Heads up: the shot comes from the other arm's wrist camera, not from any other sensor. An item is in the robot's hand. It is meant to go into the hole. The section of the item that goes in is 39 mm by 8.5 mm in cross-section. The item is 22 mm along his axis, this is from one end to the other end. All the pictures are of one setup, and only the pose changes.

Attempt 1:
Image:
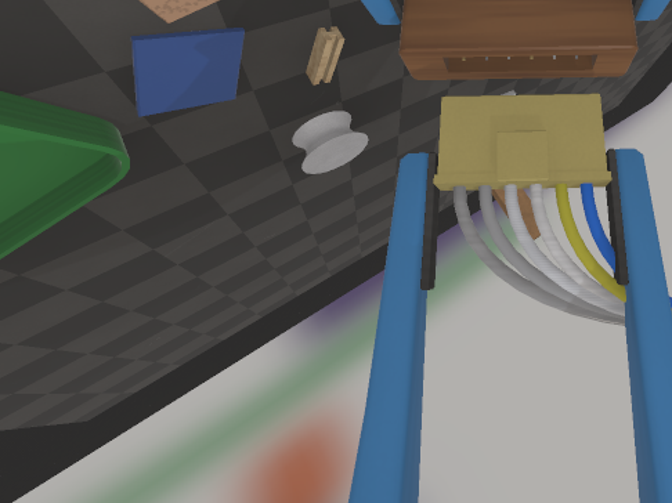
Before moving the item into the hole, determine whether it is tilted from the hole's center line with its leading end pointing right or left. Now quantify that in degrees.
0°
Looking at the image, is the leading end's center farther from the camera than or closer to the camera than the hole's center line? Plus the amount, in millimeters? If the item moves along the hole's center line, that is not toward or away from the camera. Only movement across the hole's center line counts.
0 mm
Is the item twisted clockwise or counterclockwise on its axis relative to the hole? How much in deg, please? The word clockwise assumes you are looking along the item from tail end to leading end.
0°
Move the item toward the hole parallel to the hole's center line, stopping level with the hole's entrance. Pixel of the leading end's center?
[520, 64]

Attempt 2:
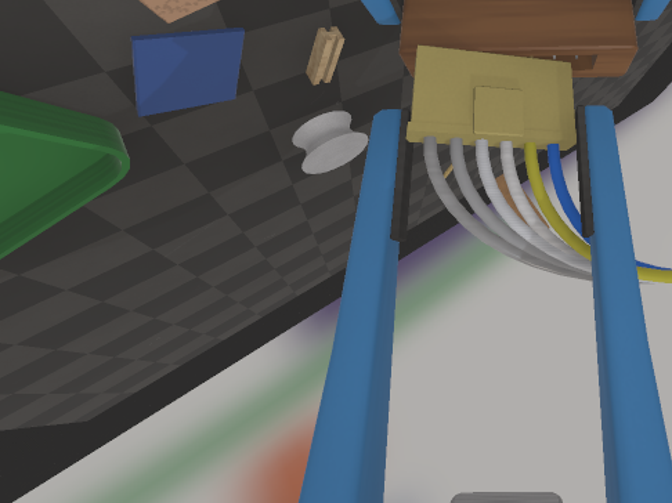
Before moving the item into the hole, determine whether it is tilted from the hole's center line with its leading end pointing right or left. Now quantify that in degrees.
0°
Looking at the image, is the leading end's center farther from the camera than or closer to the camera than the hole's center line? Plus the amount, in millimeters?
Closer, 3 mm
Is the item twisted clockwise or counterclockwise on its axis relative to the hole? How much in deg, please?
Clockwise, 16°
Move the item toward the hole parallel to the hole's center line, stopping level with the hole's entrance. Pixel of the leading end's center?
[494, 59]

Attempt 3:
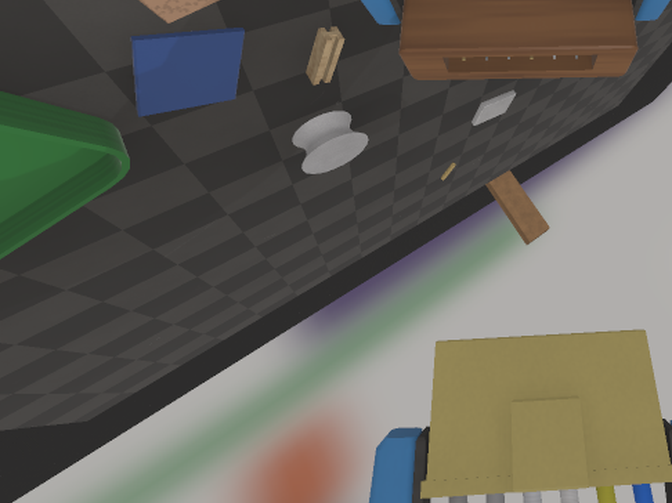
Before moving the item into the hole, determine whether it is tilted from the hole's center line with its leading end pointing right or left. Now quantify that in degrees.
Left, 2°
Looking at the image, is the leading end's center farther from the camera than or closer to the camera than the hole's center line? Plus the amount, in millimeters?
Closer, 8 mm
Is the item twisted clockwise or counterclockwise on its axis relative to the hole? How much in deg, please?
0°
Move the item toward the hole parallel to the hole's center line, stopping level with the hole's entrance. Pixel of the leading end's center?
[531, 49]

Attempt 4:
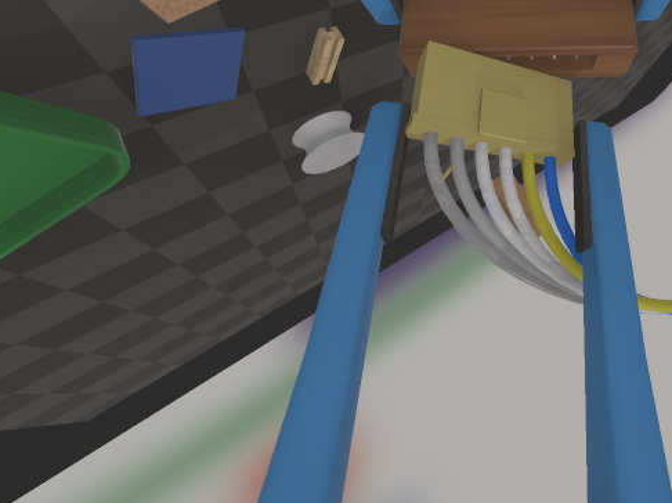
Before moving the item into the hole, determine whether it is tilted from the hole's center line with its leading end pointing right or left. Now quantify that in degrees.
Right, 3°
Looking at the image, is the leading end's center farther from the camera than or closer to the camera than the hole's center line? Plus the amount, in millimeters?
Closer, 2 mm
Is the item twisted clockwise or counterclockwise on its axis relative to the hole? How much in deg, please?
Clockwise, 26°
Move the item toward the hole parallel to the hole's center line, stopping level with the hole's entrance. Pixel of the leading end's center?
[498, 61]

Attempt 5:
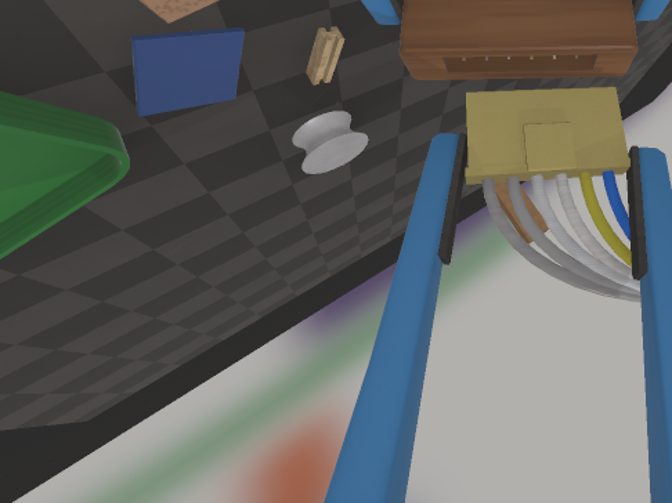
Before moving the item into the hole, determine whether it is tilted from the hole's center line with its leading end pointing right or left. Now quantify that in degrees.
Left, 4°
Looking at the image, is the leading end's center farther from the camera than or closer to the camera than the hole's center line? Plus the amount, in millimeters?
Farther, 4 mm
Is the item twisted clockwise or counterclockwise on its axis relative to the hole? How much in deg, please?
Clockwise, 6°
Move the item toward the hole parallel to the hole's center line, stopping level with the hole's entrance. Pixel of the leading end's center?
[539, 69]

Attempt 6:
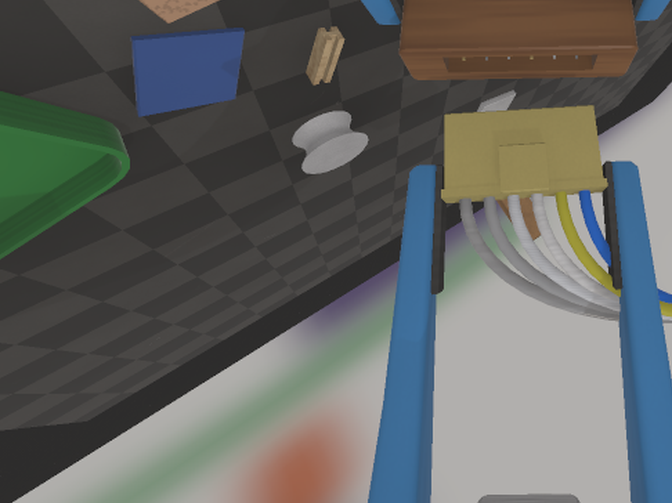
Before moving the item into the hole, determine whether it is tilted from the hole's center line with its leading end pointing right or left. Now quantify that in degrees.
Left, 3°
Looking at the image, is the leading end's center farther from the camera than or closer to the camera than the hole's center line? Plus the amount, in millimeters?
Farther, 7 mm
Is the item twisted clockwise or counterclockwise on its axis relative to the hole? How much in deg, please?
Clockwise, 1°
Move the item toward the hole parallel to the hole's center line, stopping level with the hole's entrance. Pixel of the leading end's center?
[518, 75]

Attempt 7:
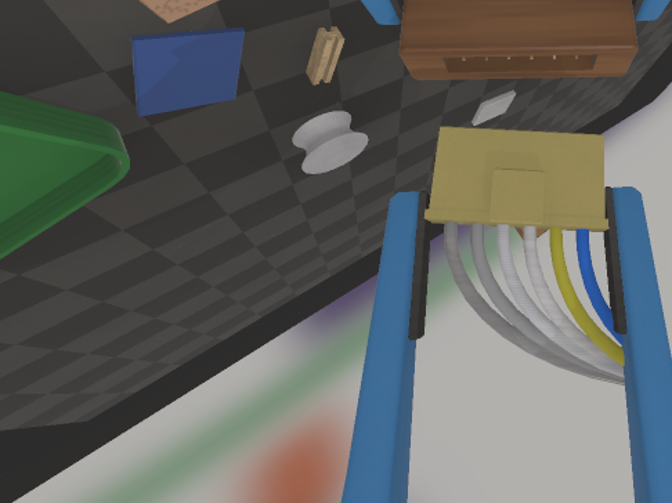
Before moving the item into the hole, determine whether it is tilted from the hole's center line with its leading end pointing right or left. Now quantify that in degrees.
Right, 4°
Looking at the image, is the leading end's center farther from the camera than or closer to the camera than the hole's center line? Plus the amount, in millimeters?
0 mm
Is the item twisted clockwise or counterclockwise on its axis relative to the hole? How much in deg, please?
0°
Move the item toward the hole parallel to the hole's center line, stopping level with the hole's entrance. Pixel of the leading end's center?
[520, 63]

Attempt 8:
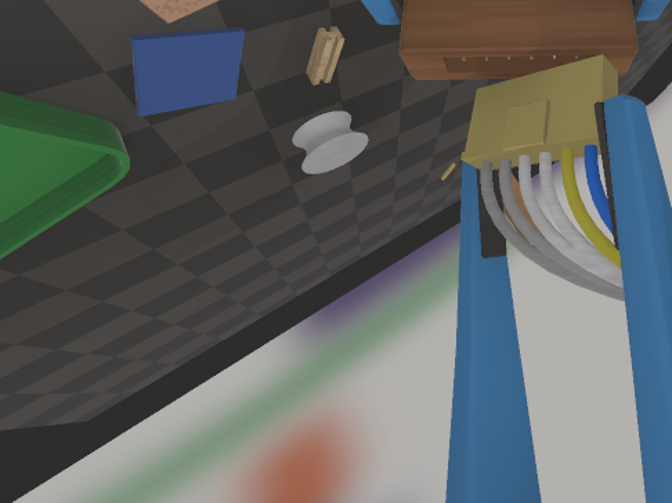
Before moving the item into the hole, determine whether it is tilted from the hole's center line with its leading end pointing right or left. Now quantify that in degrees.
Right, 7°
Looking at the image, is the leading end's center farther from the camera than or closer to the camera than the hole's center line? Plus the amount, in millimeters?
Farther, 2 mm
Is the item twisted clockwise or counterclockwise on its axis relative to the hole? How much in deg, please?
Counterclockwise, 35°
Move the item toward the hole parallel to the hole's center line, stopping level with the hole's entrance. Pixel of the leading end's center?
[542, 67]
